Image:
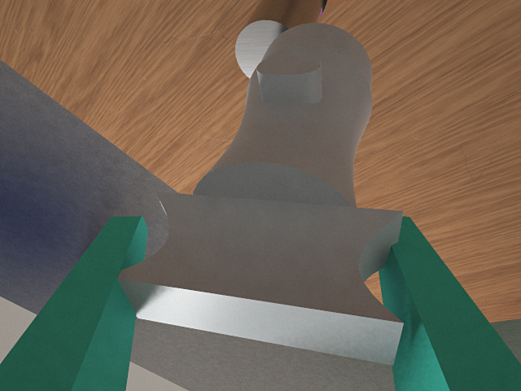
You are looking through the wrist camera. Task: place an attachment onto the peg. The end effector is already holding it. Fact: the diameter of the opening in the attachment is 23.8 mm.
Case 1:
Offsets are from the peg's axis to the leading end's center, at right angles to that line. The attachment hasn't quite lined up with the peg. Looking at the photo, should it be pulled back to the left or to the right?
It should be pulled back to the left.
